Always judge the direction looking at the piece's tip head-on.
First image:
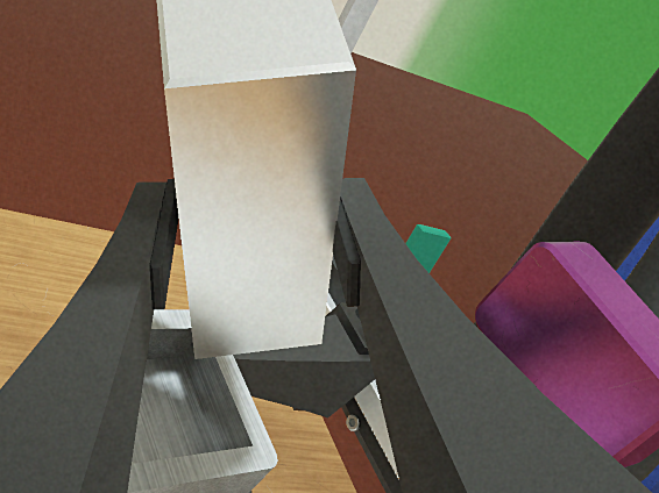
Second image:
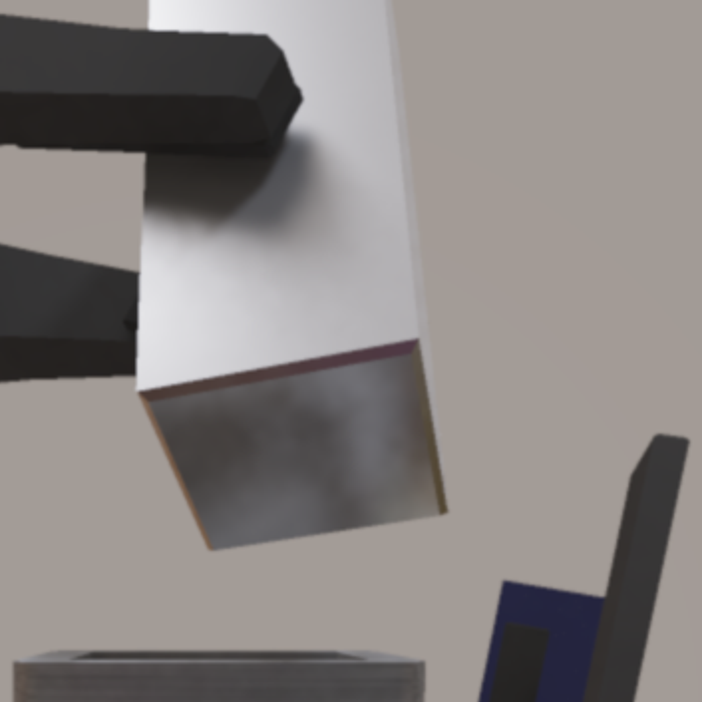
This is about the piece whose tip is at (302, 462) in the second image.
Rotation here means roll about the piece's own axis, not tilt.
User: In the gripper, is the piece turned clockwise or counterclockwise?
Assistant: clockwise
